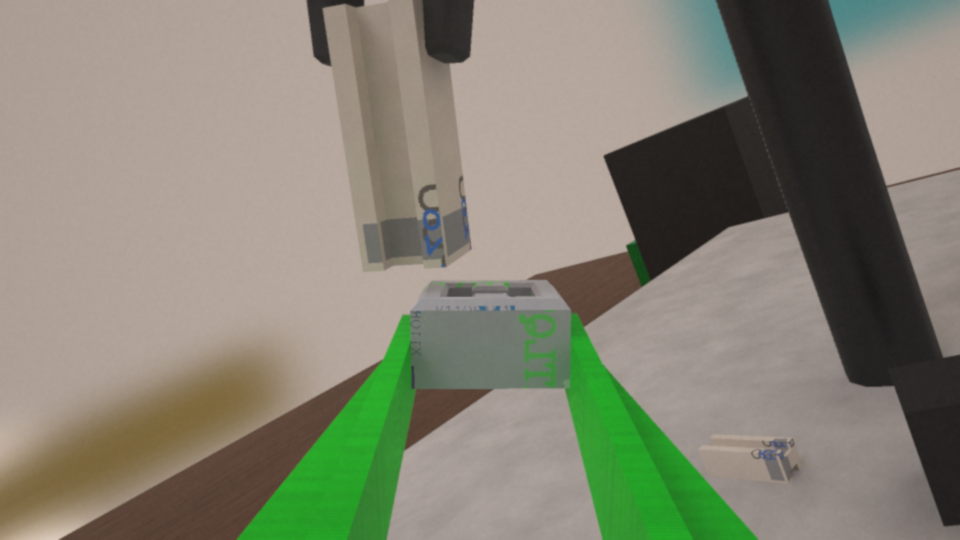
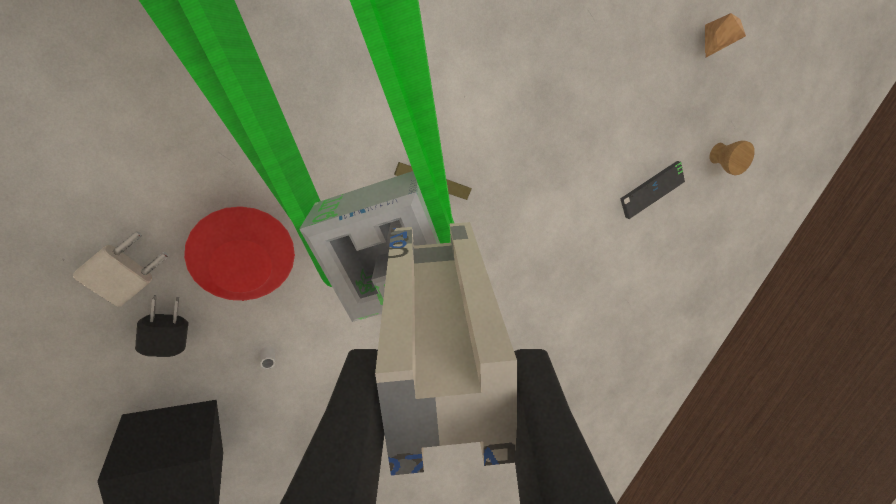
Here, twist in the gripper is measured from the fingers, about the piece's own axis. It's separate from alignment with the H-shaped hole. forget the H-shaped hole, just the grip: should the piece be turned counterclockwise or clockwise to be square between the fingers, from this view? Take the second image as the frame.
clockwise

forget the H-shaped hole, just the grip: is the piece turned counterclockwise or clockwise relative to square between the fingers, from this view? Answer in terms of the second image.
counterclockwise

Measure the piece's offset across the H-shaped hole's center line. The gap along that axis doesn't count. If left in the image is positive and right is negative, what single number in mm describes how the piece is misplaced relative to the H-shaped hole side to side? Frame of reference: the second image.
-14.3 mm

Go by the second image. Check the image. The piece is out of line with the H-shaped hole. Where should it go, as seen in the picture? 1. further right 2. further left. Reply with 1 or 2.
2

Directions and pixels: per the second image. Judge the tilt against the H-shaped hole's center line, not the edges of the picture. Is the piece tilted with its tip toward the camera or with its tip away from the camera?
It's tilted 7° with its tip away from the camera.

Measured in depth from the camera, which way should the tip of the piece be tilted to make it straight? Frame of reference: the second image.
Toward the camera

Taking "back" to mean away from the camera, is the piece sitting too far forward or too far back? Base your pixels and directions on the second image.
too far forward

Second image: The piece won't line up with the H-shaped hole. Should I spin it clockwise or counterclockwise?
Spin it 16° counterclockwise.

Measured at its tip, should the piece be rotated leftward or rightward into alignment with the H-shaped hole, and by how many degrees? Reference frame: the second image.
Rightward, 3°

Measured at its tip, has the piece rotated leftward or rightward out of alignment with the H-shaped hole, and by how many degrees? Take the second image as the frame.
Leftward, 3°

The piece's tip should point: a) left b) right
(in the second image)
b
